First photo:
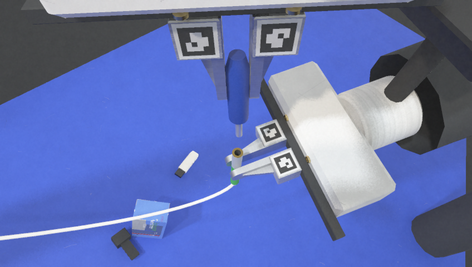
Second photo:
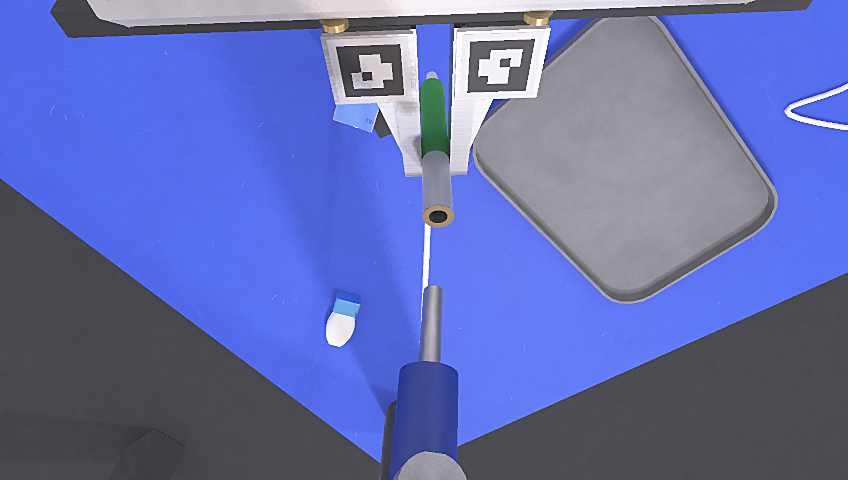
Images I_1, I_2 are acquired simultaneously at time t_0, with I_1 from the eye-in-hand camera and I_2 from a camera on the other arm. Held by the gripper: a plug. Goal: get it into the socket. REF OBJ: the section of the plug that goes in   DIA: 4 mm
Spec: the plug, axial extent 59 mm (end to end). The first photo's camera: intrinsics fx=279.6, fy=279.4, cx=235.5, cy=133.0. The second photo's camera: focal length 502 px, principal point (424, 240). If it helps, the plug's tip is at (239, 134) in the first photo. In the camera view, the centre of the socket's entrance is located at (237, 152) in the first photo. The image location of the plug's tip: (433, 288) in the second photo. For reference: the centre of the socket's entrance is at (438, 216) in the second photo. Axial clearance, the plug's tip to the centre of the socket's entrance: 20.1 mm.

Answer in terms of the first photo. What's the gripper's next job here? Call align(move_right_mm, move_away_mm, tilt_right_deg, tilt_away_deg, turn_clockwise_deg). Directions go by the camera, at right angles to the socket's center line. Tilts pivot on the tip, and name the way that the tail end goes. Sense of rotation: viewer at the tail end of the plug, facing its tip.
align(0.2, -1.7, 4, -3, 0)
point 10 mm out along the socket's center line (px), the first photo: (238, 145)
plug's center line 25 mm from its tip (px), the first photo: (238, 108)
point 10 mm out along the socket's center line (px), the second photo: (439, 250)
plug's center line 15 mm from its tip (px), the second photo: (429, 358)
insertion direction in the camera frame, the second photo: [-0.02, -0.76, 0.65]
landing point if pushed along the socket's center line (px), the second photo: (431, 215)
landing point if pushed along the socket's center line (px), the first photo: (237, 150)

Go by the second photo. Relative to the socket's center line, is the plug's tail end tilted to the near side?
no
